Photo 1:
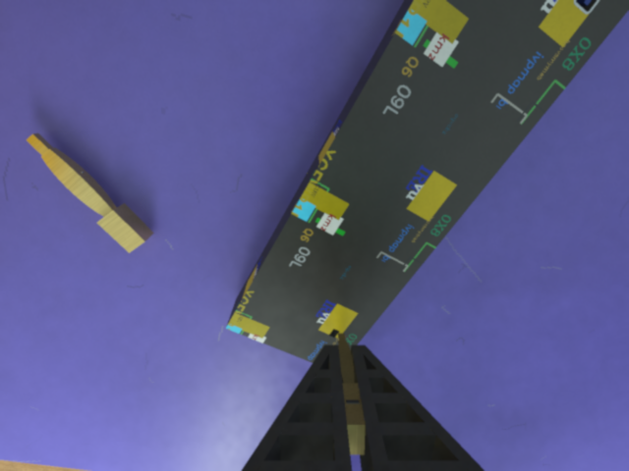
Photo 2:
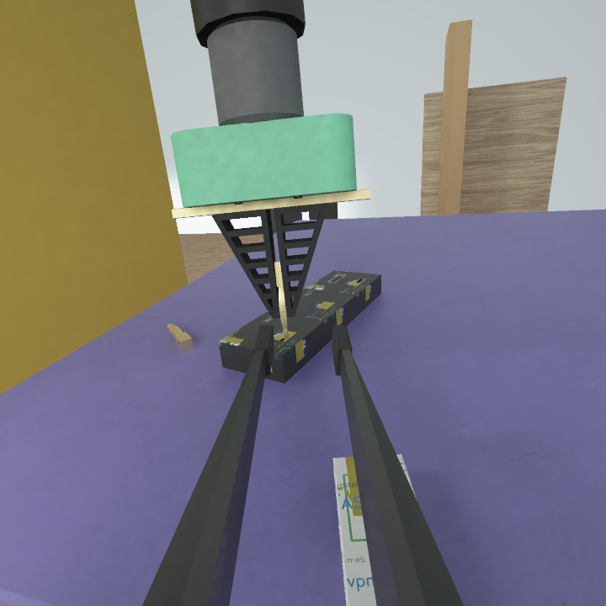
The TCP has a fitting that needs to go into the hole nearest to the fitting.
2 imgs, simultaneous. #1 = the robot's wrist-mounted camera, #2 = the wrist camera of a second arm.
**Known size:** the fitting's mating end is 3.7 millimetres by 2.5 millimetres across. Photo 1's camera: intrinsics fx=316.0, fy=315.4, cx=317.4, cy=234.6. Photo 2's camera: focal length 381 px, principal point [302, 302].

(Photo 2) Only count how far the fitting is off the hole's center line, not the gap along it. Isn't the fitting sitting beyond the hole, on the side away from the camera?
No

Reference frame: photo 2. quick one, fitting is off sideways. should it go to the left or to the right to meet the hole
to the left

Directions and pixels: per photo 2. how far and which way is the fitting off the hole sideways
3 mm right

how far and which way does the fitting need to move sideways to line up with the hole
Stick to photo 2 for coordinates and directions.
3 mm left

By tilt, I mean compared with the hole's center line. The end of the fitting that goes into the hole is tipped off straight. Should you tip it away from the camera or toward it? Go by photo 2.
away

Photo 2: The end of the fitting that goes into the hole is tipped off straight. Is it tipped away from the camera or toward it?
toward

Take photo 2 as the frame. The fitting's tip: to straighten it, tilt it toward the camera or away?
Away, by 14°.
